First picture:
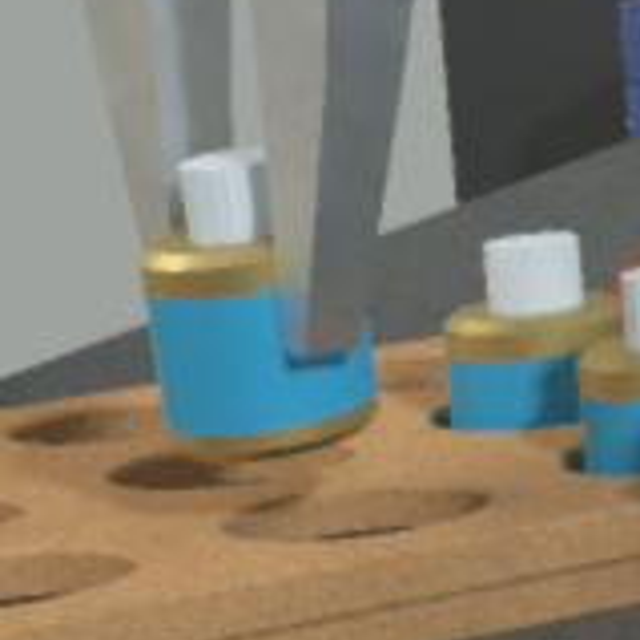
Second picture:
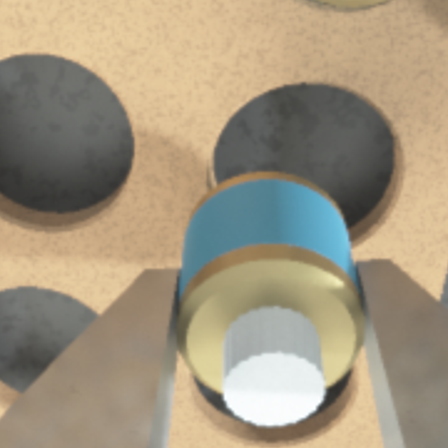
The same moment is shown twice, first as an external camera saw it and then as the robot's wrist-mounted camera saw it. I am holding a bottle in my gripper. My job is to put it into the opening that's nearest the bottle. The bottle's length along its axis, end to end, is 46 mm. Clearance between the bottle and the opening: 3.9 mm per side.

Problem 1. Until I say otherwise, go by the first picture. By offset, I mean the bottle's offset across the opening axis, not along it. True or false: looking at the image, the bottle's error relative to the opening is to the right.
False

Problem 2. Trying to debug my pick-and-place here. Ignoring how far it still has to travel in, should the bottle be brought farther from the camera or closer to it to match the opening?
Closer

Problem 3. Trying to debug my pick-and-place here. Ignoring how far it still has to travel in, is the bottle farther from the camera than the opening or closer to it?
Farther

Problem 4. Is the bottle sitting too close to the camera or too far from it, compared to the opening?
Too far

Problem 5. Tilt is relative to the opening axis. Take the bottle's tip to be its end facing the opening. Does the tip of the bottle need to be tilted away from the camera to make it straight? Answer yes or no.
no

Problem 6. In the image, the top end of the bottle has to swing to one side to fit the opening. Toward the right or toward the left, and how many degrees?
Toward the right, 4°

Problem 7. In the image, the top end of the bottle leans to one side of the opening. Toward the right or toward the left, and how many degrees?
Toward the left, 4°

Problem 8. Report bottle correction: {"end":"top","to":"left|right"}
{"end":"top","to":"right"}
